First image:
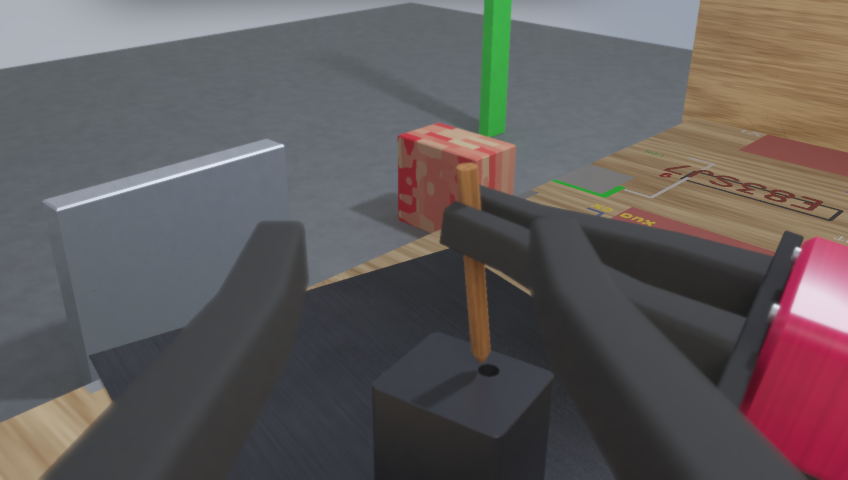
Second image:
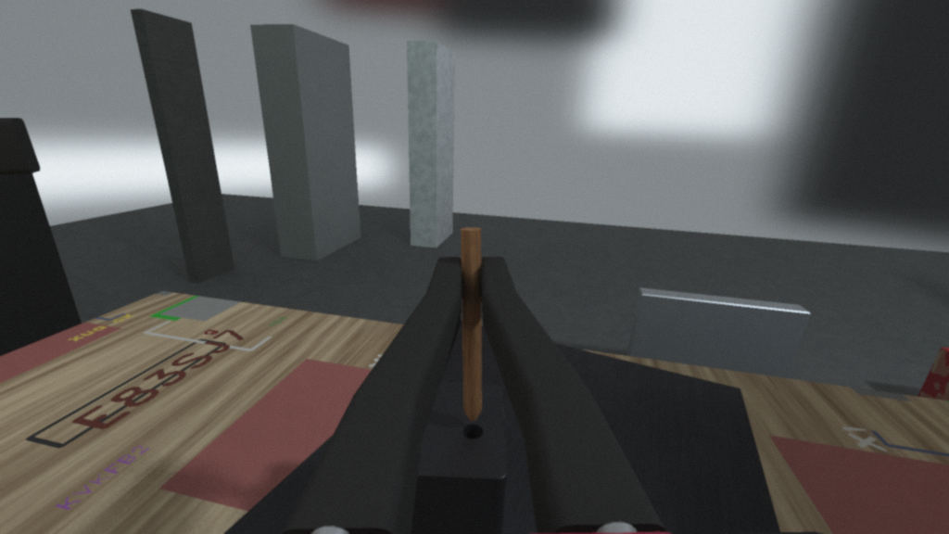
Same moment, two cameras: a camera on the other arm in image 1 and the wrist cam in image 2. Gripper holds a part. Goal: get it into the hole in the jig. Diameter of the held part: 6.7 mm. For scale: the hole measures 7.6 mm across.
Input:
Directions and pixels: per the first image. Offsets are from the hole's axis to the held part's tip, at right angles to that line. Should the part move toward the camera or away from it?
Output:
toward
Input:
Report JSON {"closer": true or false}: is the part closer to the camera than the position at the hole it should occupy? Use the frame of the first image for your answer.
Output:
{"closer": false}
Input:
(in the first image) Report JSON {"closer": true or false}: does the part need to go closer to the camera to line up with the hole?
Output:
{"closer": true}
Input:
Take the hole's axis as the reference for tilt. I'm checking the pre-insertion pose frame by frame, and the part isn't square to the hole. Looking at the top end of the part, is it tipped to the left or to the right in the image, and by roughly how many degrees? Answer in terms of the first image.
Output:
To the left, about 6°
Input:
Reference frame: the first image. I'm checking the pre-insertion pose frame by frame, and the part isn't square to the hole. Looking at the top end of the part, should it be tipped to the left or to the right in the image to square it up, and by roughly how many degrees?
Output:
To the right, about 6°
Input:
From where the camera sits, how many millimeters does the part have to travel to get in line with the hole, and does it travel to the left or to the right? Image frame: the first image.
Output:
3 mm, to the right
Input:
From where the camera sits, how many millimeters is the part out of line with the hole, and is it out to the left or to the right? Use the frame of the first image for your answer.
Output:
3 mm, to the left
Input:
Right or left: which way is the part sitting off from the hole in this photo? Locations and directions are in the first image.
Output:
left
